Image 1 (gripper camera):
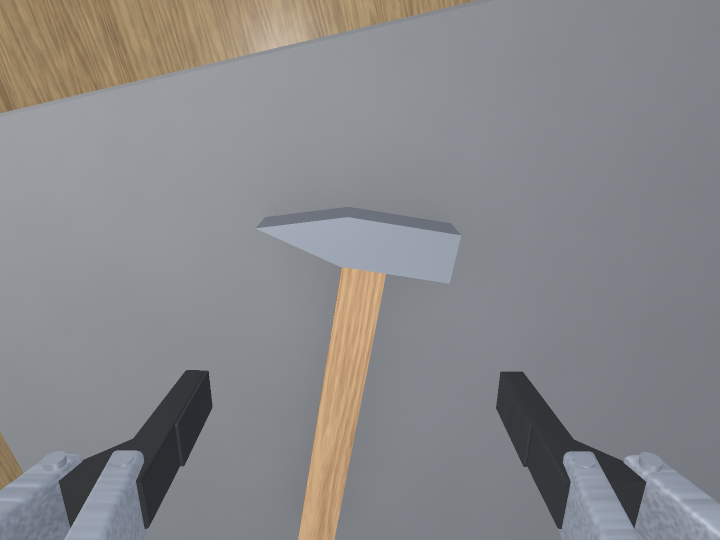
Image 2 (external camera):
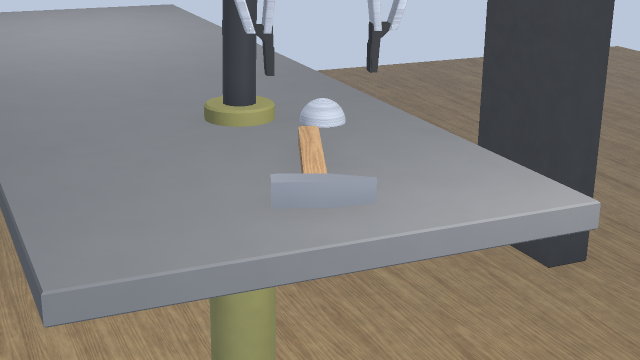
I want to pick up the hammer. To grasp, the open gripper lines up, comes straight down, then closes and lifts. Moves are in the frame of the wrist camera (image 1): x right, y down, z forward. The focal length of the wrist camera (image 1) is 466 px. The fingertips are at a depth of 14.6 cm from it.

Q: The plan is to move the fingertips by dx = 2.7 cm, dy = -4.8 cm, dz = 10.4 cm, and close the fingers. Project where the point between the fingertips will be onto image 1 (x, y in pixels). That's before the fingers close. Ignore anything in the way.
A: (407, 250)

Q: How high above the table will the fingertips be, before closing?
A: 0.8 cm

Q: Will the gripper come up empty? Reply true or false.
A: true
